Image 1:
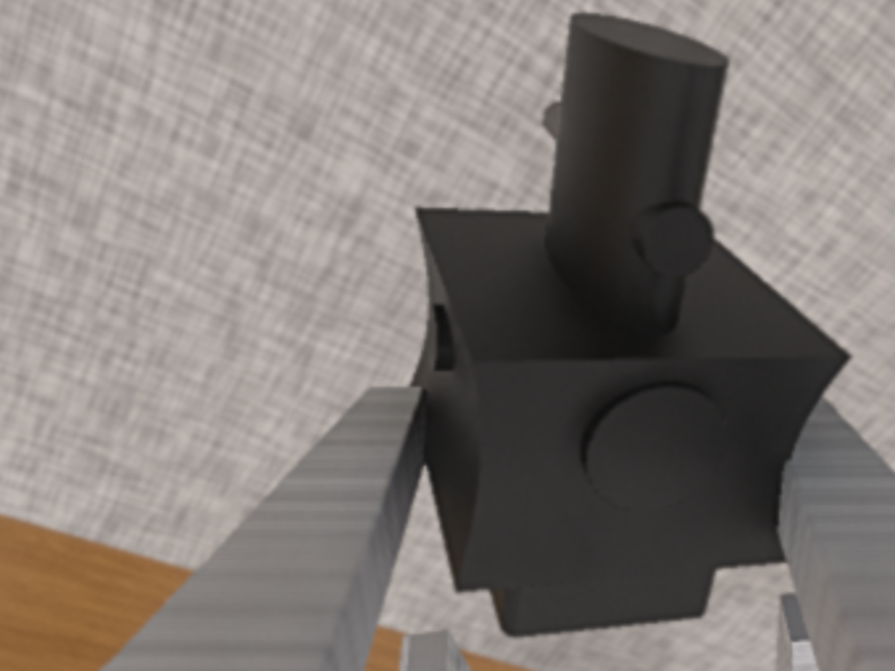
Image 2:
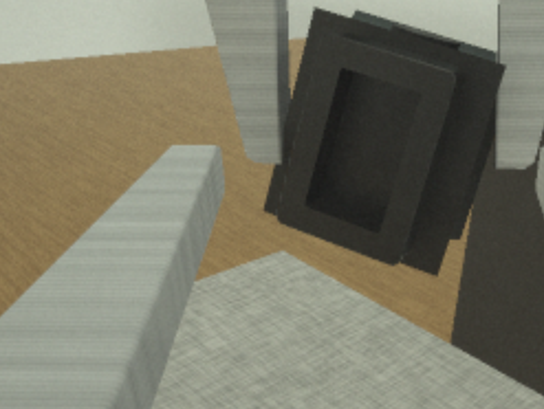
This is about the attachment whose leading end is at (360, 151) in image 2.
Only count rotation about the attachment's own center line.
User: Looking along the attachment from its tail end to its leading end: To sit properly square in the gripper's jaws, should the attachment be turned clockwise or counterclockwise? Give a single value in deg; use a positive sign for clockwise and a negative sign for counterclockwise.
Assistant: 17
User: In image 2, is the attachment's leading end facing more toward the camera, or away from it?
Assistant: Toward
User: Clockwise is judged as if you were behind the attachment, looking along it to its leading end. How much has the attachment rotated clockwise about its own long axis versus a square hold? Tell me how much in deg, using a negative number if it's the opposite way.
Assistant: -17
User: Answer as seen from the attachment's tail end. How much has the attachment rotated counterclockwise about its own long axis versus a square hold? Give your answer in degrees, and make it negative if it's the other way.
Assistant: 17
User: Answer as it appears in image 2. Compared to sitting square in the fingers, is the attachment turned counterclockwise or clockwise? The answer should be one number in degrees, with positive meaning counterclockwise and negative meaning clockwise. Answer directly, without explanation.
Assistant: -17
